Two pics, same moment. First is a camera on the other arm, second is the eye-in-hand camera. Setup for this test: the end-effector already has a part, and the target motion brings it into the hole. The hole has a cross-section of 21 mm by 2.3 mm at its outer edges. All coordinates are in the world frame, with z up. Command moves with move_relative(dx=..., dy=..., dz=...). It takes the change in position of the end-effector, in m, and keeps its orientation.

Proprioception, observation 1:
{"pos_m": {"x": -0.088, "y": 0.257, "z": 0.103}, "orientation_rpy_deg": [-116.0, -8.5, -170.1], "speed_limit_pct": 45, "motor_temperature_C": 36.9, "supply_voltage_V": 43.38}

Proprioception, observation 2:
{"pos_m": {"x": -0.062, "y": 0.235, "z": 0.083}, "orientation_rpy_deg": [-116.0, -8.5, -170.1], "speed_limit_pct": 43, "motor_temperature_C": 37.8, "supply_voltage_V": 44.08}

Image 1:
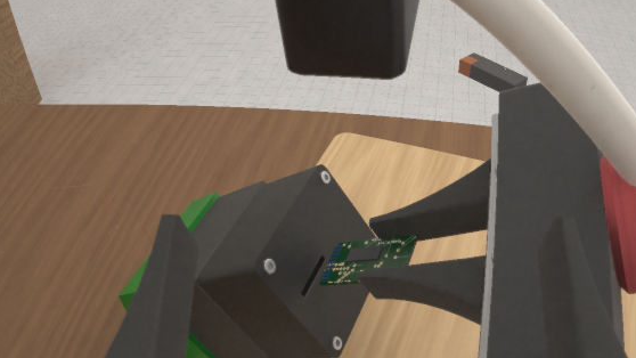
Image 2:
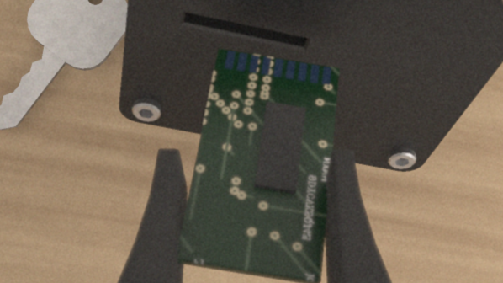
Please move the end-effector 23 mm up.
move_relative(dx=0.000, dy=0.000, dz=0.023)

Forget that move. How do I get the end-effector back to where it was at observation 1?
move_relative(dx=-0.026, dy=0.022, dz=0.020)
